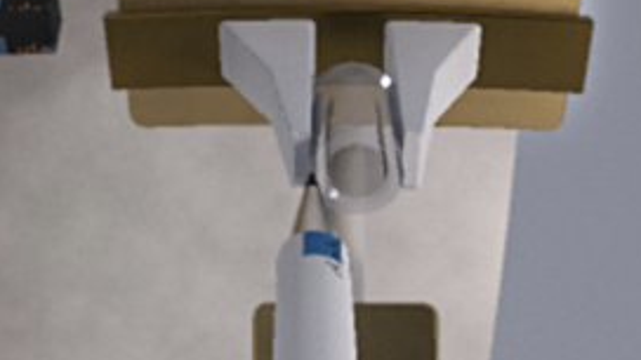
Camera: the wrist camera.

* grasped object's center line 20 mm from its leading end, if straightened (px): [310, 233]

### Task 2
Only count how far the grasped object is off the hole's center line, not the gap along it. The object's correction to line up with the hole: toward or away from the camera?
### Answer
Away
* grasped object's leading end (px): [312, 175]

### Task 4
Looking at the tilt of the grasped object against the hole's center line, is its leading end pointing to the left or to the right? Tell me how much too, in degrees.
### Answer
1° left
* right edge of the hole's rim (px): [388, 174]
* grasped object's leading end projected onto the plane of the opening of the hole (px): [312, 162]
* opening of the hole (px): [357, 174]
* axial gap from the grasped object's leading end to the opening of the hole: 5.1 mm

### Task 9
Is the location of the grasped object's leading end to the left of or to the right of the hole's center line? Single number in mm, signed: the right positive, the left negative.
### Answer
-8.6
